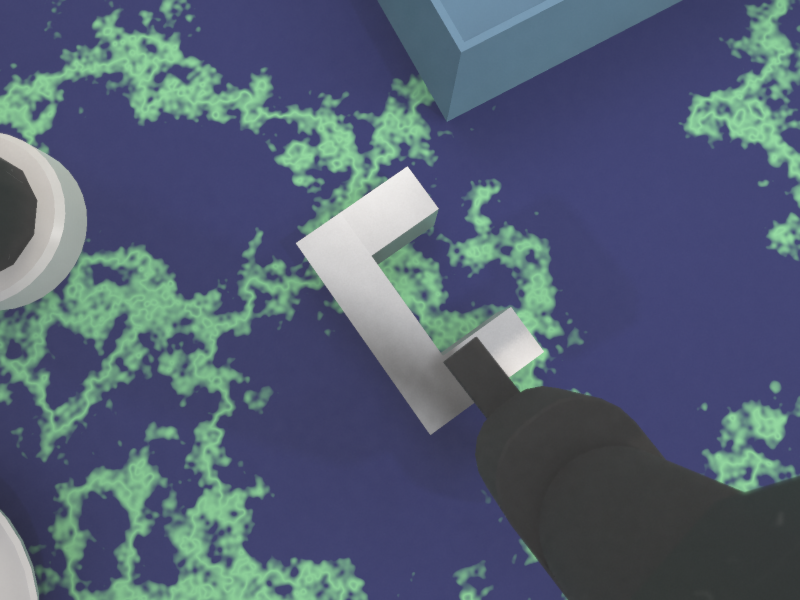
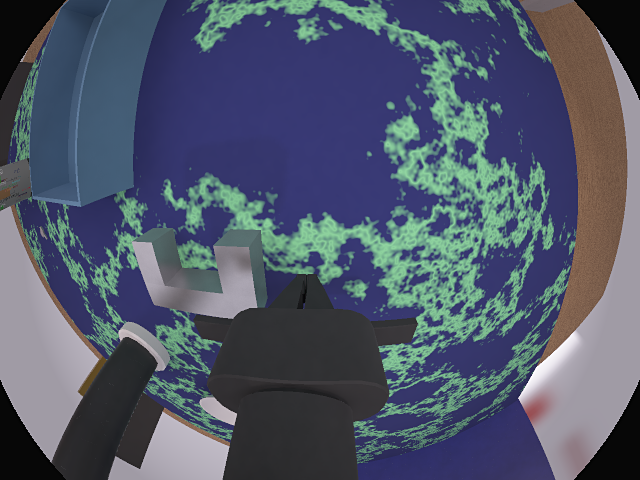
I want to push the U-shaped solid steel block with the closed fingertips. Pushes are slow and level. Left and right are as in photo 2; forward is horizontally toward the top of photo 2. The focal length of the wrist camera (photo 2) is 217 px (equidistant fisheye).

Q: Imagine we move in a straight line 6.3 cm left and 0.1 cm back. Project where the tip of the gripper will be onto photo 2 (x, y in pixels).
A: (228, 277)

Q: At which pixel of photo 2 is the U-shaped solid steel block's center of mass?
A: (199, 278)

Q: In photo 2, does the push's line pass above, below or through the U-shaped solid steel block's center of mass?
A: Through it

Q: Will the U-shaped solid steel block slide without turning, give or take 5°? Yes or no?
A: Yes
